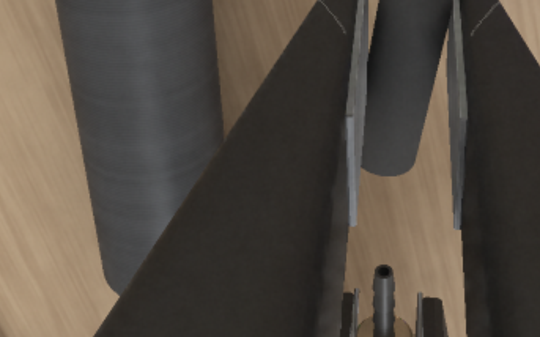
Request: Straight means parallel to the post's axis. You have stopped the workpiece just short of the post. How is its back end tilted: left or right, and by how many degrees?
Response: Right, 9°
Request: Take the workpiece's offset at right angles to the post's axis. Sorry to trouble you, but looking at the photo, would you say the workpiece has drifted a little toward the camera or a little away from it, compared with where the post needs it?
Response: toward
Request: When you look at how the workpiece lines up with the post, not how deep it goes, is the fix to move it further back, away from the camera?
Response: Yes
